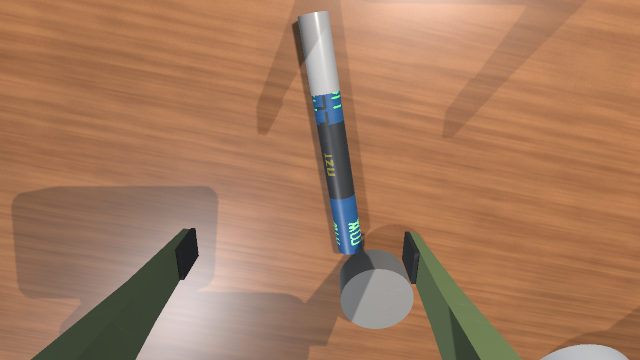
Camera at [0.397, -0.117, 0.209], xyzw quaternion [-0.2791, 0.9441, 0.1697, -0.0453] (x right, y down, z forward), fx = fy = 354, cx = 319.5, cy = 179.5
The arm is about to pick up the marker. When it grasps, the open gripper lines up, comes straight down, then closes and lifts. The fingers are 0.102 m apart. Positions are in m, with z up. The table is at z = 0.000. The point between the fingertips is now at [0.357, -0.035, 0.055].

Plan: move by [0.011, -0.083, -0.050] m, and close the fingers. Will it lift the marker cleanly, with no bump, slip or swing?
Yes

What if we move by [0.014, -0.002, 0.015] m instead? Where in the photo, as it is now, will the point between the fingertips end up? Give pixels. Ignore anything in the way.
[274, 242]

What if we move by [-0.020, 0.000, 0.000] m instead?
[334, 262]

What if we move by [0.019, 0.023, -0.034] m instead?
[257, 227]

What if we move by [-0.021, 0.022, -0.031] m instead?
[314, 260]

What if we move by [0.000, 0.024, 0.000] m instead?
[275, 278]

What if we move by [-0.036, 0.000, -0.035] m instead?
[353, 242]

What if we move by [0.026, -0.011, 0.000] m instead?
[265, 201]

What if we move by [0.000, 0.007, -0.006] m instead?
[293, 246]
